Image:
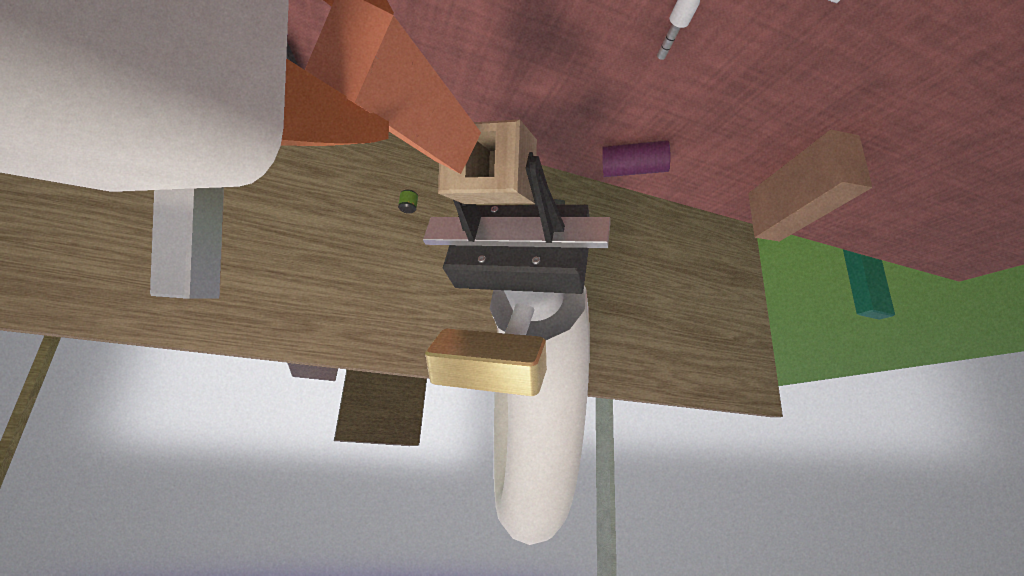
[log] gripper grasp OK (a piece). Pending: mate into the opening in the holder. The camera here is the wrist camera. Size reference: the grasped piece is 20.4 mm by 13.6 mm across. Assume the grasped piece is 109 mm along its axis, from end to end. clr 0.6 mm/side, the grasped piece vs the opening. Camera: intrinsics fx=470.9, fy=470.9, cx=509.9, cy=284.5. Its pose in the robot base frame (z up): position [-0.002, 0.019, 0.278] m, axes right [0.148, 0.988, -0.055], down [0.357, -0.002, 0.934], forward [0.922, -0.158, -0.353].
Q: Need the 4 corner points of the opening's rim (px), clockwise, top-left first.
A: [466, 132], [495, 130], [494, 176], [465, 177]
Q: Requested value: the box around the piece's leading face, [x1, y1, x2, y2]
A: [434, 119, 481, 174]
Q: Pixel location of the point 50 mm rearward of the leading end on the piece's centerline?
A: [425, 117]
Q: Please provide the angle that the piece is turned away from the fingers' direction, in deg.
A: 15°
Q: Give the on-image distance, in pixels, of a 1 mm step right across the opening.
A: 2.0
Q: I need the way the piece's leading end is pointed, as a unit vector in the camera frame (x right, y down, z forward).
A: [0.11, -0.09, 0.99]
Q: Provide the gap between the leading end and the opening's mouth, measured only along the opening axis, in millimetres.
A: 15.4 mm
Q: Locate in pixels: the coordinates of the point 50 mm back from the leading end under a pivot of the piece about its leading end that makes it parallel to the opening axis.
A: [401, 108]
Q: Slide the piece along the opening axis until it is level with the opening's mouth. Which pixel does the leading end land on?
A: [470, 155]
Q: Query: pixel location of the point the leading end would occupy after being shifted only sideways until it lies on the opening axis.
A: [468, 145]
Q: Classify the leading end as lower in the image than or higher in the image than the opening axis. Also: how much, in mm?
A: 0.0 mm
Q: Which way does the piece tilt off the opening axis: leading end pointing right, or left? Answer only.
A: Left
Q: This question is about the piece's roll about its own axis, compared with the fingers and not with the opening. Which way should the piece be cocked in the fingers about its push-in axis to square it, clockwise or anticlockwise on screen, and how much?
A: anticlockwise, 25°
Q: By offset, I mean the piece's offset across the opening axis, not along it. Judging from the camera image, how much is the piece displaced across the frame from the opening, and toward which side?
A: 5.2 mm toward the left
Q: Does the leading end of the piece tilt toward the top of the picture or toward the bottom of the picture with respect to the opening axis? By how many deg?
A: Up, 4°
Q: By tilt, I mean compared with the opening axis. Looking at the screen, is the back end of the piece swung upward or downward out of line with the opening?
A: downward
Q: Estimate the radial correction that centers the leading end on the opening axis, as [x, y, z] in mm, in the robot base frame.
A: [-0.6, 5.1, 0.3]
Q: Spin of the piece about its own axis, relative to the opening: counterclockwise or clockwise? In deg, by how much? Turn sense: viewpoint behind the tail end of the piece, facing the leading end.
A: Clockwise, 26°
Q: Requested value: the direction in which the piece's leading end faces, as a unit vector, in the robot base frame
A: [0.90, -0.04, -0.44]
